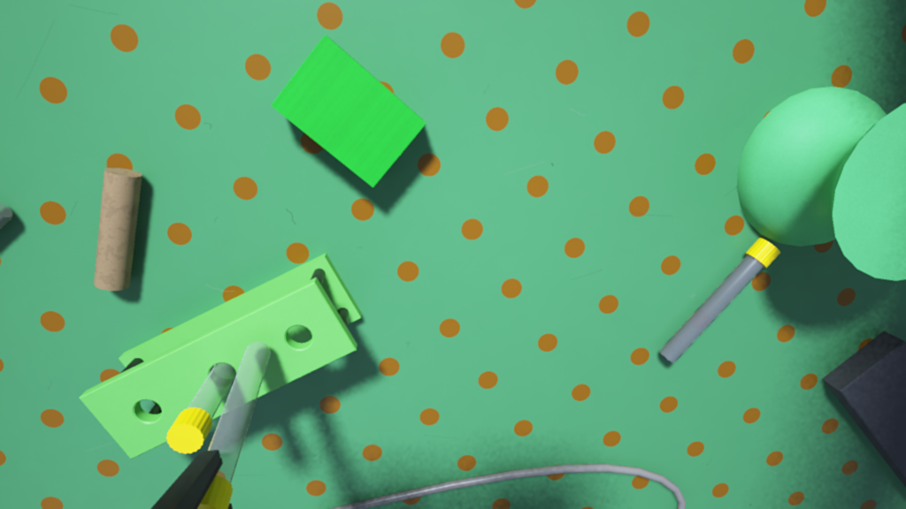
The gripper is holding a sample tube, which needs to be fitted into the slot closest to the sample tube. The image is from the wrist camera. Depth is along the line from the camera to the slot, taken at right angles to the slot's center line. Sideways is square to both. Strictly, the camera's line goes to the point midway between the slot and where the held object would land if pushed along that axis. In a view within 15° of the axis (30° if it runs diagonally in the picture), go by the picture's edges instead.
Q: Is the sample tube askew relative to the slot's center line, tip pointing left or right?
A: left

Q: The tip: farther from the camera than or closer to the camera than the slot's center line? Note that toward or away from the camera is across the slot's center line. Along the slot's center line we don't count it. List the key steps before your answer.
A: Tip at (258, 350), slot at (298, 337)
Gap along the axis ≈ 4.6 mm
Pushed straight in, it lands at (261, 344)
Its miss has a component of 19.2 px farther from the camera
Scale that way ≈ 2.49 px/mm
Offset = 19.2 / 2.49 = 7.7 mm
Answer: farther

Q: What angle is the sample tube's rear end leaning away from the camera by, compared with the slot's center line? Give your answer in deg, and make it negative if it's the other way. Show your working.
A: If it were straight, the sample tube would be seen about 30° from end-on
It's seen about 38° from end-on
Its rear end leans 38 - 30 = 8° farther from the camera, so its tip points closer to the camera
Answer: 8

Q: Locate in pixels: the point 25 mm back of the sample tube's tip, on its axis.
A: (242, 398)

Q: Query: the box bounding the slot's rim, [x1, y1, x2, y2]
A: [285, 326, 312, 349]

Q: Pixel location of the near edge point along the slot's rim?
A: (303, 326)

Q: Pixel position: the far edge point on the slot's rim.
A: (293, 348)

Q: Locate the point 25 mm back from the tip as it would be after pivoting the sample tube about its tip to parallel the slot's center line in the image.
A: (239, 387)
